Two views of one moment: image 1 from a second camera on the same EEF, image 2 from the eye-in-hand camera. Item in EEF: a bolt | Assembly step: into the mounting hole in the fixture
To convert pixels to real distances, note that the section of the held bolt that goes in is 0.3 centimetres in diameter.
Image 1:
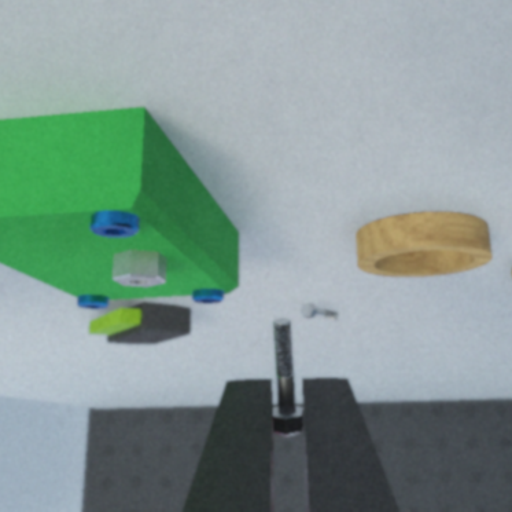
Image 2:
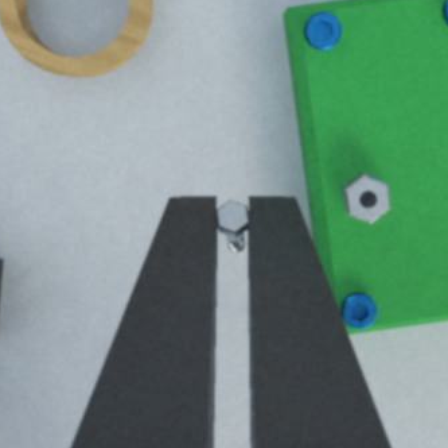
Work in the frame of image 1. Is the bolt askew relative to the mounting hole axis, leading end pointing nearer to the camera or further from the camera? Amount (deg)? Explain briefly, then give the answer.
If it were straight, the bolt would be seen about 81° from end-on
It's seen about 107° from end-on
Its tail end leans 107 - 81 = 26° further from the camera, so its leading end points nearer to the camera
=> 26 degrees nearer
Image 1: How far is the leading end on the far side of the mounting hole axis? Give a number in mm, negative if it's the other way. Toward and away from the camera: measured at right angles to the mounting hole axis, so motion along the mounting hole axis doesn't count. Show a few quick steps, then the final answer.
Image 1: leading end at (281,320), mounting hole at (139,281)
Image 2: leading end at (236,245), mounting hole at (368,199)
Let g be the gap along the axis, d the offset away from image 1's camera, and s the offset to the right in image 1
s ≈ 22.9 mm
In image 1 it looks 5.4 mm out along the axis: 0.98 g + 0.21 d - 0.02 s = 5.4
In image 2 it looks 19.8 mm across the axis (down is positive): -0.85 d + 0.52 s = 19.8
Solving: g = 8.0 mm, d = -9.3 mm
=> -9.3
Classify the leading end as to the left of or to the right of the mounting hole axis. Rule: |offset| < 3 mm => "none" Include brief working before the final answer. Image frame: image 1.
Leading end at (281,320), mounting hole at (139,281)
Gap along the axis ≈ 8.0 mm
Pushed straight in, it lands at (280,269)
Its miss has a component of 141.2 px to the right
Scale that way ≈ 6.17 px/mm
Offset = 141.2 / 6.17 = 22.9 mm
=> Right
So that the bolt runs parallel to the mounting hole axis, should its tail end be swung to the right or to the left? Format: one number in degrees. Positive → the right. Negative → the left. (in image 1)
-5
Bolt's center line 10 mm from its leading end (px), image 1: (285,383)
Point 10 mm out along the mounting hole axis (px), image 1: (136,342)
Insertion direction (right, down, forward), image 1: [-0.02, -0.94, 0.35]
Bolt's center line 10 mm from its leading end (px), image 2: (234,229)
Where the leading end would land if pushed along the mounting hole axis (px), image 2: (236,235)
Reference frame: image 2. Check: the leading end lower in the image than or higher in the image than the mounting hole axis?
Lower
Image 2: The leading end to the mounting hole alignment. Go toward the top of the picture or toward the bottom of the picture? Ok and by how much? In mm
6.6 mm up
